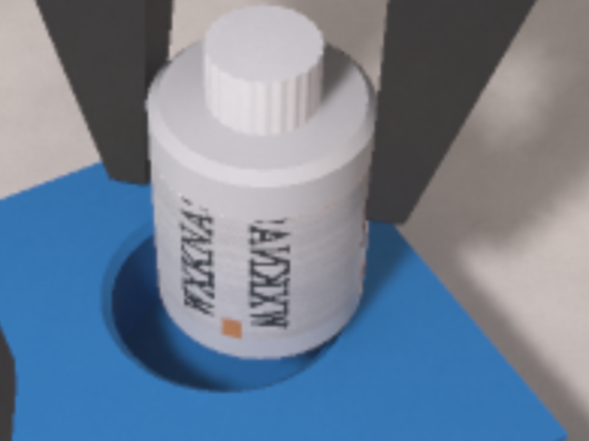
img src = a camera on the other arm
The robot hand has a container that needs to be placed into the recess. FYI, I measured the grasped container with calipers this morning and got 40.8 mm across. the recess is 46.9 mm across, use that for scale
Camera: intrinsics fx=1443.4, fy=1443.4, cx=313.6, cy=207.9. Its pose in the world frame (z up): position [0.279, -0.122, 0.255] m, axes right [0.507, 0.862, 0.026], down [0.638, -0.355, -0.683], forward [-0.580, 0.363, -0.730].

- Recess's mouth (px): (226, 290)
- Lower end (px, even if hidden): (261, 283)
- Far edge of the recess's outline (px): (226, 205)
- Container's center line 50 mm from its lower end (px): (263, 100)
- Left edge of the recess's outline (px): (110, 292)
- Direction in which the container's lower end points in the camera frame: [-0.03, 0.68, 0.73]
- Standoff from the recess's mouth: 2.1 mm
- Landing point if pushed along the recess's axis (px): (261, 290)
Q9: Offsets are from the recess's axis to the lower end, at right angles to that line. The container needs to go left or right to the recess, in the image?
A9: Left
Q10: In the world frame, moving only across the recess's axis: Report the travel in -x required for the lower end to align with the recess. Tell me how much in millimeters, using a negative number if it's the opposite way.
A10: 3.3
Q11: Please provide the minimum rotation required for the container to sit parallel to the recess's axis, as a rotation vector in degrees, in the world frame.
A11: [0, 0, 0]
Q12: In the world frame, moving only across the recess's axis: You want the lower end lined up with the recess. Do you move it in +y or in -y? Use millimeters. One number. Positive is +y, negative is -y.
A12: -6.1
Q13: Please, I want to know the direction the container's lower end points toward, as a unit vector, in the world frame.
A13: [-0.01, 0.00, -1.00]
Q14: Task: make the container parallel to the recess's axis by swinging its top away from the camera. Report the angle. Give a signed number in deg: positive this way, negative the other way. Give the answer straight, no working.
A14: 0
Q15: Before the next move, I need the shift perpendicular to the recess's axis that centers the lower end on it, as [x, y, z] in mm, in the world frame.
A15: [-3.3, -6.1, 0.0]
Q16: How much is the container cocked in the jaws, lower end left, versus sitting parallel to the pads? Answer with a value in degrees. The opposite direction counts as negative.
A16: 1
